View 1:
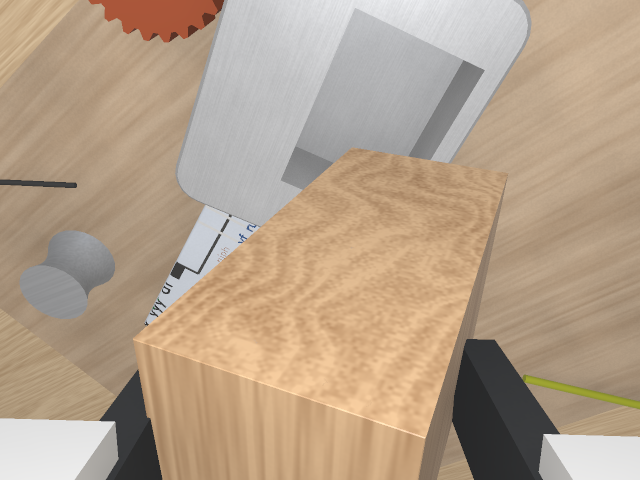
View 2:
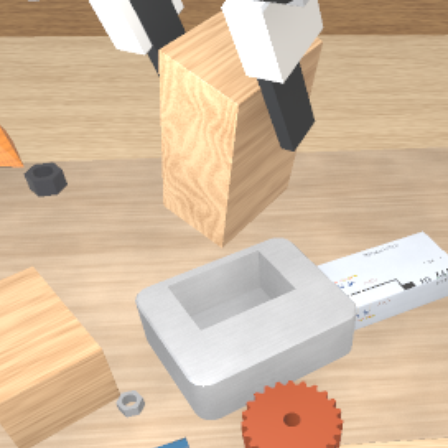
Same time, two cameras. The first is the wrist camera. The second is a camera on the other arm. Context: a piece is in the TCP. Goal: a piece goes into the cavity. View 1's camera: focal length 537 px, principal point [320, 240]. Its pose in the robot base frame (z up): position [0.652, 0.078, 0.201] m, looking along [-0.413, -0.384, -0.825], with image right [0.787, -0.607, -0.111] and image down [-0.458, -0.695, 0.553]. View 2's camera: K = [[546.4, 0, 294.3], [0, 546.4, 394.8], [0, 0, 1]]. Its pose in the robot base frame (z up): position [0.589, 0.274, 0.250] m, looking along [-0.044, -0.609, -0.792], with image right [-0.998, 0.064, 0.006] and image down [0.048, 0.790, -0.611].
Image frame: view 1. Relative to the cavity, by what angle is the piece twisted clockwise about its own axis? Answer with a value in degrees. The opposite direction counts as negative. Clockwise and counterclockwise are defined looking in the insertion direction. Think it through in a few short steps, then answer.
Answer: Across its leading end, its midline runs from [346, 244] to [486, 277]
Matched to the cavity, that would run from [352, 222] to [475, 299]
So it's rolled about 22° counterclockwise
Final answer: -22
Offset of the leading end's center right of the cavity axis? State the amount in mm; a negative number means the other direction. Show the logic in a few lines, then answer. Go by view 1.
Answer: Leading end at [413, 260], cavity at [374, 129]
Gap along the axis ≈ 45.1 mm
Pushed straight in, it lands at [409, 184]
Its miss has a component of 34.7 px right
Scale that way ≈ 2.97 px/mm
Offset = 34.7 / 2.97 = 11.7 mm
Final answer: 11.7
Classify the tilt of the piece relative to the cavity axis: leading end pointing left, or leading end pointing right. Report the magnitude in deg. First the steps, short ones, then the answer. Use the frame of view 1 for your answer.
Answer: Leading end at [413, 260]
50 mm back along its center line: [352, 375]
If it were straight, that would be at [421, 404]
The difference has a component of 69.0 px left
At about 4.97 px/mm, that's 69.0 / 4.97 = 13.9 mm
Its rear end leans asin(13.9 / 50) = 16° that way, so its leading end points right
Final answer: Right, 16°
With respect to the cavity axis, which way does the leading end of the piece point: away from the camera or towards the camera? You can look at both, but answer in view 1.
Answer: Away
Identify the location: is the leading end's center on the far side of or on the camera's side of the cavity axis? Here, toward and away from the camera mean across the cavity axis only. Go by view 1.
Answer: Far side
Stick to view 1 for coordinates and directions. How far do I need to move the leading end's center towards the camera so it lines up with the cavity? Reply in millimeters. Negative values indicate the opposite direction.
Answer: 20.5
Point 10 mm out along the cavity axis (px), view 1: [373, 142]
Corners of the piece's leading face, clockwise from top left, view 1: [352, 147], [508, 172], [468, 362], [341, 326]
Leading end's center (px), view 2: [227, 196]
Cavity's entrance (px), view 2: [231, 287]
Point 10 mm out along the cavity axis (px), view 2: [230, 274]
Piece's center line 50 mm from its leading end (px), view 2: [236, 120]
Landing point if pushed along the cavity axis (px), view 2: [234, 262]
